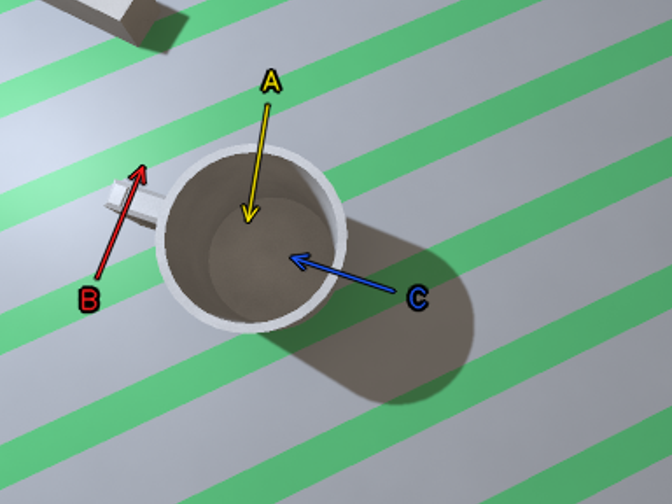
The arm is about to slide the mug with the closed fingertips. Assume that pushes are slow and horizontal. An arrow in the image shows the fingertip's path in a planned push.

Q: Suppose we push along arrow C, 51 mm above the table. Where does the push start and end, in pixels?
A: From [393, 291] to [292, 257]

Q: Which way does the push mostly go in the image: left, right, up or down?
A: left

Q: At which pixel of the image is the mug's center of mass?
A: [252, 247]

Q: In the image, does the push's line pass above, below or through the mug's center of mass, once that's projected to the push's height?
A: Through it

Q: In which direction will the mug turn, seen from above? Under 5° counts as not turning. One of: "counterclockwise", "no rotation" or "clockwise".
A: no rotation
